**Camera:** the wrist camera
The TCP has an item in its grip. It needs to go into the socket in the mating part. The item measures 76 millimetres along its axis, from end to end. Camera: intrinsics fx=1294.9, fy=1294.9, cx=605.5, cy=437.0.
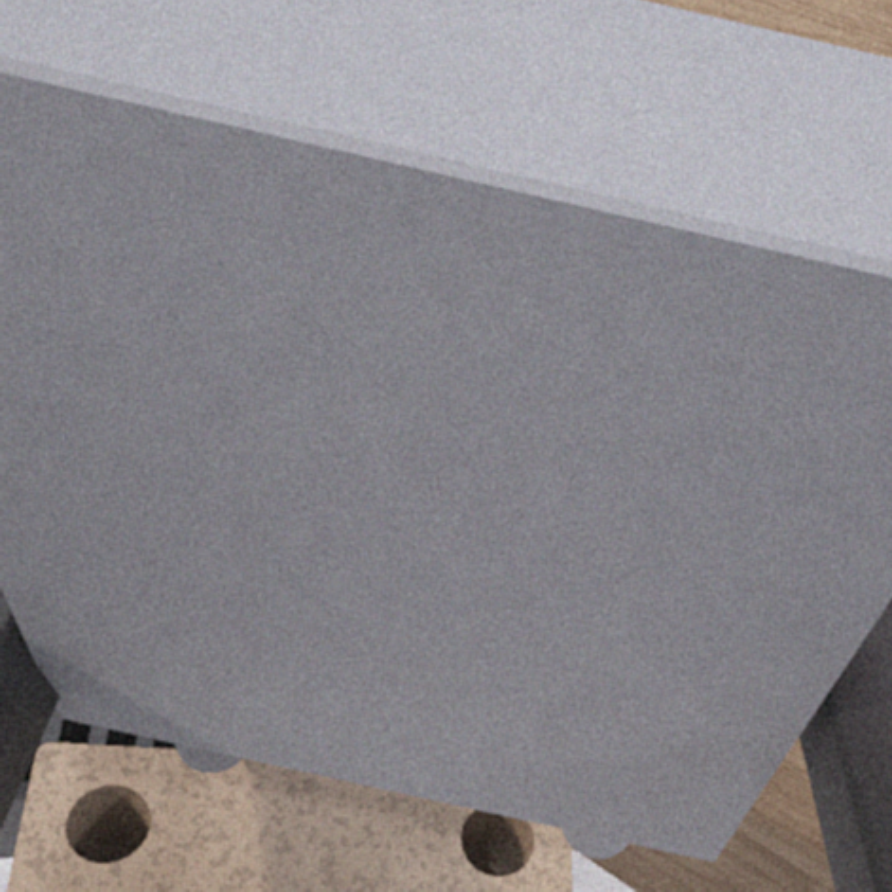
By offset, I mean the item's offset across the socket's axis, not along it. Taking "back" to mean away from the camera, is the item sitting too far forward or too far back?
too far back
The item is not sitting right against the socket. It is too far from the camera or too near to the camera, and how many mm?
Too far from the camera, by 3.8 mm.
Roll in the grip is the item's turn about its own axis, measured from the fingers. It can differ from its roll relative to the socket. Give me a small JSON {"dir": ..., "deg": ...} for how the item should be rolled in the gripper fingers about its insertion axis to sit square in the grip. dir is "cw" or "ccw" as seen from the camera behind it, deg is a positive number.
{"dir": "ccw", "deg": 12}
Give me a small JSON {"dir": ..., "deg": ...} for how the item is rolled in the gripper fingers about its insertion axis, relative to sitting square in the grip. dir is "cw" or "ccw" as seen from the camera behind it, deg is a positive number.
{"dir": "cw", "deg": 12}
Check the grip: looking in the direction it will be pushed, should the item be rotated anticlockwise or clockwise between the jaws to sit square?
It should be rotated anticlockwise between the jaws.
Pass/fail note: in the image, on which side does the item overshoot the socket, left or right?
Right
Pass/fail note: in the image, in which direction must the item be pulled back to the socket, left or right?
Left
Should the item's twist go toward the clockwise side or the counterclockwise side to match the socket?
counterclockwise
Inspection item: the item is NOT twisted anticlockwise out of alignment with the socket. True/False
True
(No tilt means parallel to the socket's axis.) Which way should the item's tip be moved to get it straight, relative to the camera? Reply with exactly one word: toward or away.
toward
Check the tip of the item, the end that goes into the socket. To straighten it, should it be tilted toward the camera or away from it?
Toward the camera
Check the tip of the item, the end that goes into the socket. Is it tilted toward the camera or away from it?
Away from it
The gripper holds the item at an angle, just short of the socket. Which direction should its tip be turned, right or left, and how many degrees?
Left, 6 degrees
